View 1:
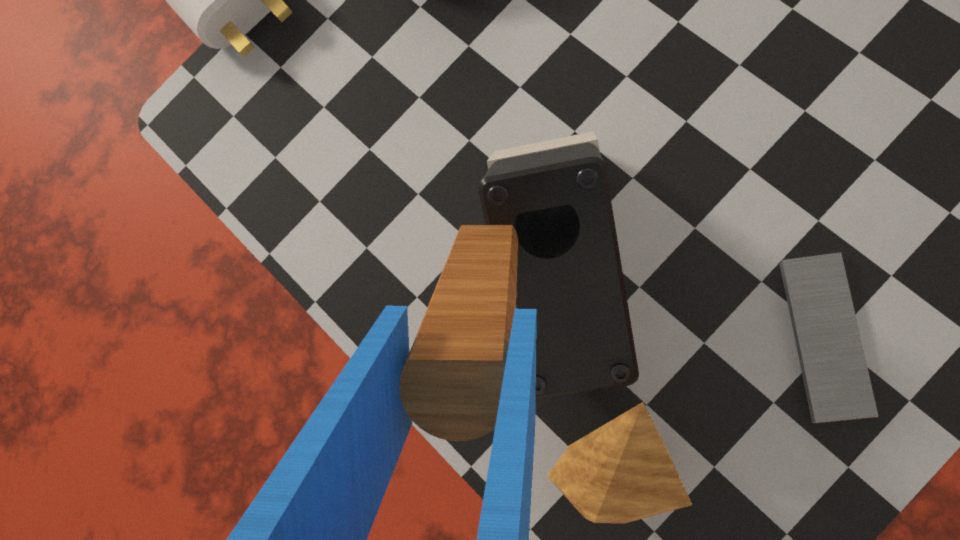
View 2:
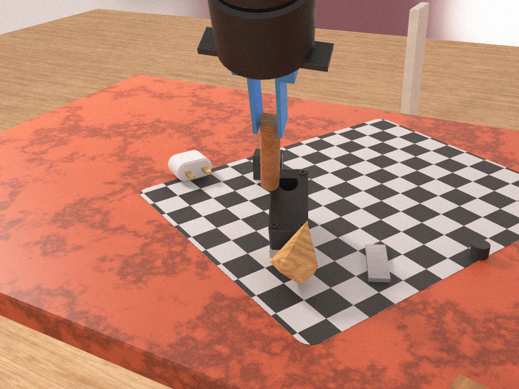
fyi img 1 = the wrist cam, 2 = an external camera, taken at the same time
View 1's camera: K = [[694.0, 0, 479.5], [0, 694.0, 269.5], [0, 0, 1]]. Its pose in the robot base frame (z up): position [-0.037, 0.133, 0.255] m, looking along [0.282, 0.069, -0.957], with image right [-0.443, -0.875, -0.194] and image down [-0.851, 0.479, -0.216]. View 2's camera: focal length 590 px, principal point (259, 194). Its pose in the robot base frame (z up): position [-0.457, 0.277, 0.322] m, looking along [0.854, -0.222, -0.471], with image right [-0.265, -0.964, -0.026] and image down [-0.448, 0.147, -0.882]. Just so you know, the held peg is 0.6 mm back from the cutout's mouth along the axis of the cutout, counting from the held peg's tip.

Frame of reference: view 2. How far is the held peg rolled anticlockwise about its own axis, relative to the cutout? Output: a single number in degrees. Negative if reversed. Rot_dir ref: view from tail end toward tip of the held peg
-11

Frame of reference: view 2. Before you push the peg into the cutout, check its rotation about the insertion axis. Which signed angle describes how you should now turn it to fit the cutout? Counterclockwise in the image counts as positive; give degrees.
+11°

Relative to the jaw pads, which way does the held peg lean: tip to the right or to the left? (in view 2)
Left

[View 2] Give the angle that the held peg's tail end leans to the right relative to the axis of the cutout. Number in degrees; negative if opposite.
+3

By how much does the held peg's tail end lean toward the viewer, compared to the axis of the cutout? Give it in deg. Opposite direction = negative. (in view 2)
0
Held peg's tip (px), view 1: (487, 242)
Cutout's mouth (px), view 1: (547, 227)
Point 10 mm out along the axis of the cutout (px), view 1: (546, 235)
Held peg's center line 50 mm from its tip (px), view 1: (475, 297)
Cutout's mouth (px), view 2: (288, 182)
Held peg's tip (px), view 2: (269, 183)
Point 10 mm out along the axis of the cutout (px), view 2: (288, 176)
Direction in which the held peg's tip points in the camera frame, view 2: [0.01, 0.53, 0.84]
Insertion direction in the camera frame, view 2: [0.06, 0.54, 0.84]
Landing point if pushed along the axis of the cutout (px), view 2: (269, 183)
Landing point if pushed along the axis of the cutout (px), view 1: (487, 241)

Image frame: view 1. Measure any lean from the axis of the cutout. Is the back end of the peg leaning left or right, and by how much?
Right, 3°
